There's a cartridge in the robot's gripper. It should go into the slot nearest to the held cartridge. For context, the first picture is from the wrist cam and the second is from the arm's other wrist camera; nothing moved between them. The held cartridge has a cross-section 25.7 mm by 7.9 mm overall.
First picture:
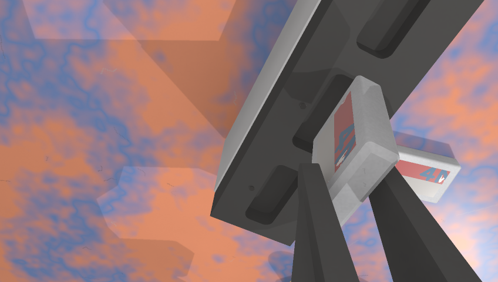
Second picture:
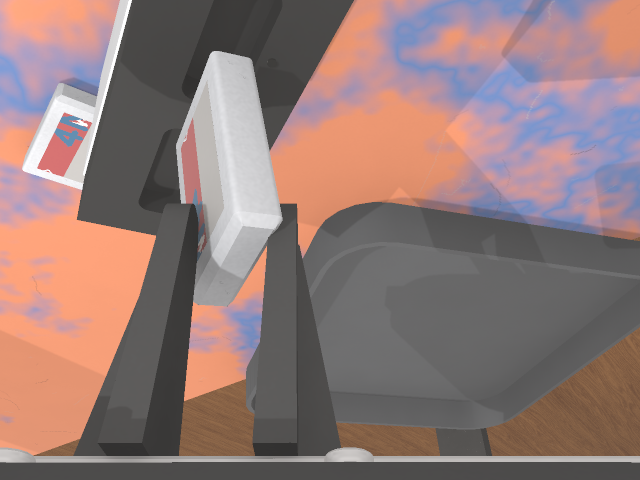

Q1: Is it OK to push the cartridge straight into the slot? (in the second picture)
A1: Not yet. Swing the cartridge's back end 7 degrees to the left, pivoting on its tip. Move the cartridge 3.1 mm to the right and 6.2 mm toward the viewer. Then slide it straight in.
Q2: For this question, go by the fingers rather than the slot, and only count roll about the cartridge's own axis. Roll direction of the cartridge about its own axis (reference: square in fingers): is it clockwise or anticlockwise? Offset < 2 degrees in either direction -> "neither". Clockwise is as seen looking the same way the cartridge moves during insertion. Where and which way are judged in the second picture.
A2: Clockwise
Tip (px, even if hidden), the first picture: (345, 113)
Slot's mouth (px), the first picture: (326, 116)
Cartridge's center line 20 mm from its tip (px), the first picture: (347, 149)
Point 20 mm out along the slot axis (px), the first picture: (334, 151)
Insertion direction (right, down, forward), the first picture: [0.07, -0.55, 0.84]
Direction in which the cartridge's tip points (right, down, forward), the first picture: [0.18, -0.51, 0.84]
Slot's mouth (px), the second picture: (229, 48)
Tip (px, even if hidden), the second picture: (211, 100)
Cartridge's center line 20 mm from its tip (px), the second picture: (222, 180)
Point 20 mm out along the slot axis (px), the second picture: (228, 122)
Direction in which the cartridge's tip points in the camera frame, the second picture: [-0.18, -0.81, 0.56]
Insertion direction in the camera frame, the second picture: [-0.06, -0.80, 0.59]
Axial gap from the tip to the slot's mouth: 8.0 mm
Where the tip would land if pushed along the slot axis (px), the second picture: (212, 73)
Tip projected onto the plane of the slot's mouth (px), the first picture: (341, 101)
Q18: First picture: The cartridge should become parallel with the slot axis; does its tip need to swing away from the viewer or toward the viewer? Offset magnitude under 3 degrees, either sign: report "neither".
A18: Toward
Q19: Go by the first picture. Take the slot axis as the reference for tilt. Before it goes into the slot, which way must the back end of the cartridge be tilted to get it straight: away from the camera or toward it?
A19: The back end must be tilted 4° away from the camera.
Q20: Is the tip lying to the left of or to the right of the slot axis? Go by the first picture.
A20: Right
